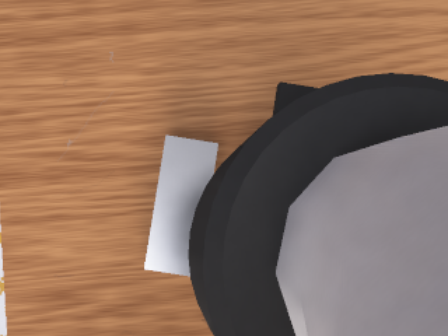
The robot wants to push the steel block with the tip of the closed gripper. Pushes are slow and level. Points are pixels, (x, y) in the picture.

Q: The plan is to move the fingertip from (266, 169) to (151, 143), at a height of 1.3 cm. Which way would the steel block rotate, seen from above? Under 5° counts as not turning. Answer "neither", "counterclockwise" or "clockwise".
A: counterclockwise

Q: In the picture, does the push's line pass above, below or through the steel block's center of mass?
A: Above it

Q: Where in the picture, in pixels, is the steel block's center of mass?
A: (180, 206)
